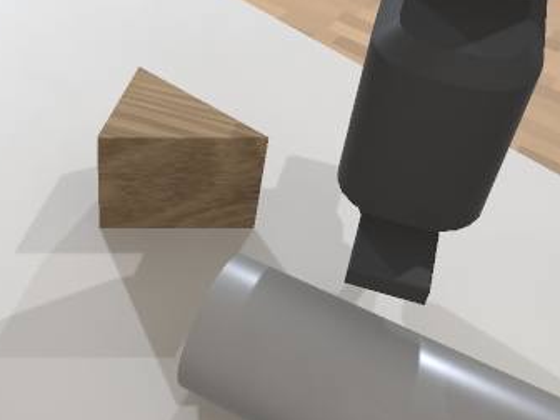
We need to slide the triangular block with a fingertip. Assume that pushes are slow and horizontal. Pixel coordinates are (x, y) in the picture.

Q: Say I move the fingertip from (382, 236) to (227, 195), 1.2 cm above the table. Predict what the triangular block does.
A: It slides along with almost no turn.
